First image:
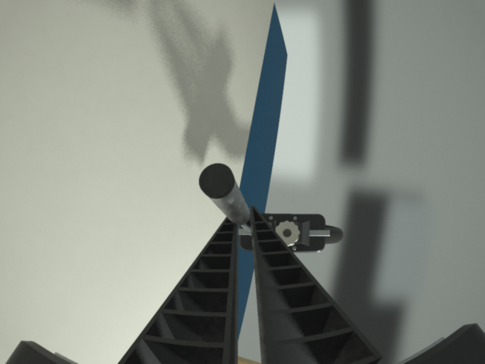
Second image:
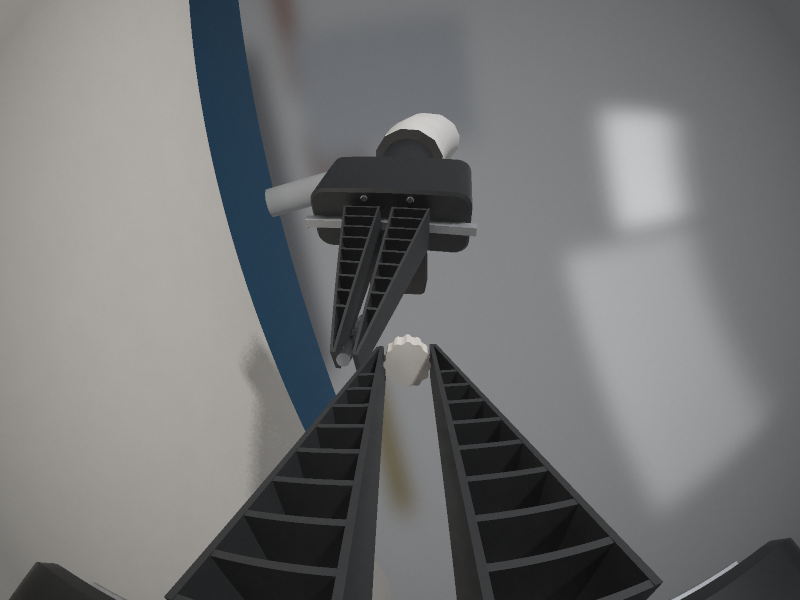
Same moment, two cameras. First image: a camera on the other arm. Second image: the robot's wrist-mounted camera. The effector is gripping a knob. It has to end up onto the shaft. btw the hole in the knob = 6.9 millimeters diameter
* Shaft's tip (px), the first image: (248, 227)
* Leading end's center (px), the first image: (287, 233)
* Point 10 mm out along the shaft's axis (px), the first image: (250, 230)
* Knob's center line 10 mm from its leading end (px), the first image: (286, 234)
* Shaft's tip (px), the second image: (343, 360)
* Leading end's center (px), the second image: (407, 356)
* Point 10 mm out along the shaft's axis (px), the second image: (339, 366)
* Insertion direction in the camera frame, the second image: [0.01, -0.12, 0.99]
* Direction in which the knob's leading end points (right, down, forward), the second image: [0.01, -0.12, 0.99]
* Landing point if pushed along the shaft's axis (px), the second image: (407, 353)
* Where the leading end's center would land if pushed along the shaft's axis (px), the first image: (287, 231)

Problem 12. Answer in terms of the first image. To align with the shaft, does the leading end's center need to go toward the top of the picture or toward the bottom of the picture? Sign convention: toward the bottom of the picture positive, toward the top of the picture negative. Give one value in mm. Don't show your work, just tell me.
-5

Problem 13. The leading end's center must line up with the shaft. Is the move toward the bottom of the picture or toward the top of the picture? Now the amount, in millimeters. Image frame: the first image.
5 mm up

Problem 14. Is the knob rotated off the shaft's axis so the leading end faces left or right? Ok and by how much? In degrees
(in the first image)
0°
